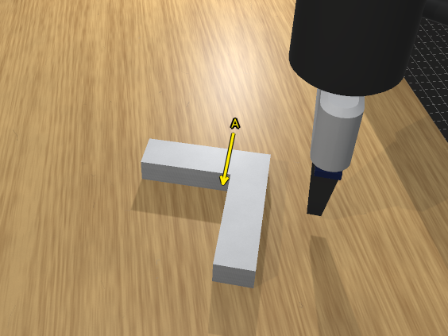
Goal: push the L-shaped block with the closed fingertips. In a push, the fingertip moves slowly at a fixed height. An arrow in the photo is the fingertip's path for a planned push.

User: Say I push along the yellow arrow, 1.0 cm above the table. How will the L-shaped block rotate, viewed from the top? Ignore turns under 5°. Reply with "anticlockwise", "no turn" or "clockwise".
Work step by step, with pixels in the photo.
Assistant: The push goes from [233, 134] to [223, 183].
In the photo, it goes mostly down.
The center of mass is at [221, 193].
The push's line passes through the center of mass.
Pushing down, through the center of mass, slides it with almost no turn.
Answer: no turn
